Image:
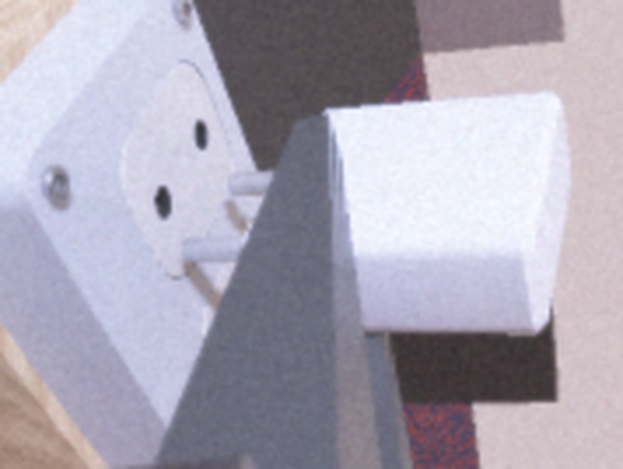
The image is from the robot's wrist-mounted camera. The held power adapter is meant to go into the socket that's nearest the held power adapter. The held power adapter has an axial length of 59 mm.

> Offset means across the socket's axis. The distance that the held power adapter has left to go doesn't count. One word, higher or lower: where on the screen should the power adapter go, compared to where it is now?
higher
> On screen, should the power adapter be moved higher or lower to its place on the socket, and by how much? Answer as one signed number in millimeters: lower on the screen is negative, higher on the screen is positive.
+8.7 mm
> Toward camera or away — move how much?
2.8 mm toward the camera.
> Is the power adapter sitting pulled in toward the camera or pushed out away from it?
Pushed out away from the camera, 2.8 mm.
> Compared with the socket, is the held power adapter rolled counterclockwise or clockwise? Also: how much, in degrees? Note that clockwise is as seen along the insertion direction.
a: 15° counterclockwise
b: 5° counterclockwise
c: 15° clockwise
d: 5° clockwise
d
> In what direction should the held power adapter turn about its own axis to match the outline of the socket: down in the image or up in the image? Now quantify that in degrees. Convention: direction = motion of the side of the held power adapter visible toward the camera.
down, 5°
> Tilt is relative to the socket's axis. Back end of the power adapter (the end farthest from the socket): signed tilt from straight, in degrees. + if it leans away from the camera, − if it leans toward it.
-5°
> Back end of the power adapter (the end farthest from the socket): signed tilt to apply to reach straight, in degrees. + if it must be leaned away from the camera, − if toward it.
5°
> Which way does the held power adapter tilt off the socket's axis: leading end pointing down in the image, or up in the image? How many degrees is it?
up, 1°
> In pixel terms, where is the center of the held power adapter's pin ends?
(210, 215)
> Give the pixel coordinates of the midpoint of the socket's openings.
(183, 167)
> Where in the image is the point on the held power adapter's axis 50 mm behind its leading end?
(494, 205)
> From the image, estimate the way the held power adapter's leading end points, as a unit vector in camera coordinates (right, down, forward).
[-0.92, 0.04, 0.39]
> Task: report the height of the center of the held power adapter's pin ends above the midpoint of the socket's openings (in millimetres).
3.3 mm
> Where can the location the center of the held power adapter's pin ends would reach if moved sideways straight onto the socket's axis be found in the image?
(199, 165)
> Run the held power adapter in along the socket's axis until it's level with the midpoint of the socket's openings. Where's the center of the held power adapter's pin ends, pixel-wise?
(194, 216)
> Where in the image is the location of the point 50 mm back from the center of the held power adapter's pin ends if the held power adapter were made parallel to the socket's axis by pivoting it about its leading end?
(498, 198)
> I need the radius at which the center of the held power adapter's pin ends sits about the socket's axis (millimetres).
9.1 mm
